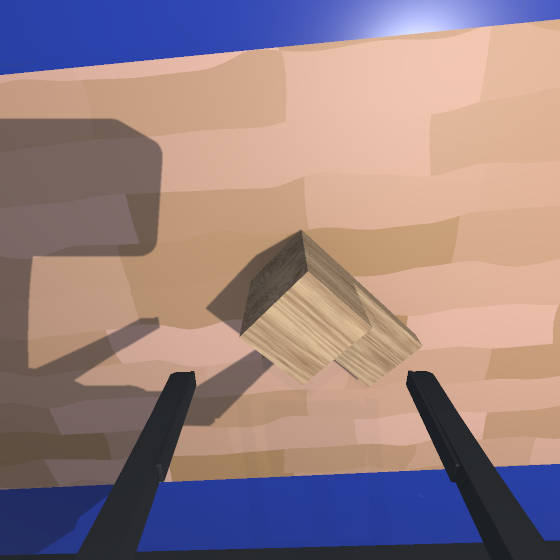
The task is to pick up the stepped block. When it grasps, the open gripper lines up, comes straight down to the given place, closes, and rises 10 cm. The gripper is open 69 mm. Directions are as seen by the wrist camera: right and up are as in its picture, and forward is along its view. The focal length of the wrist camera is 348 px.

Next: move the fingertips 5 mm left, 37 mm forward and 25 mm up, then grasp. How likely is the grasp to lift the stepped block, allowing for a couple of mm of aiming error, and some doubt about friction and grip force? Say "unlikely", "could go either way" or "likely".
could go either way

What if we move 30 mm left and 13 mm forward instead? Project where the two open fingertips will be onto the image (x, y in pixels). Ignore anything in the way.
(122, 367) and (311, 367)

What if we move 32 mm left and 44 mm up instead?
(99, 244) and (309, 242)

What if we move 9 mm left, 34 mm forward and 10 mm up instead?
(193, 332) and (355, 331)

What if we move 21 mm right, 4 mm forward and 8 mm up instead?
(261, 351) and (466, 351)

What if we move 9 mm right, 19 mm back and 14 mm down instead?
(212, 447) and (465, 447)

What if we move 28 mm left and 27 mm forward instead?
(143, 359) and (313, 358)

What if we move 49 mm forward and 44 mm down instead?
(220, 442) and (368, 442)

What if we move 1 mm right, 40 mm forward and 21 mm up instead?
(219, 305) and (376, 305)
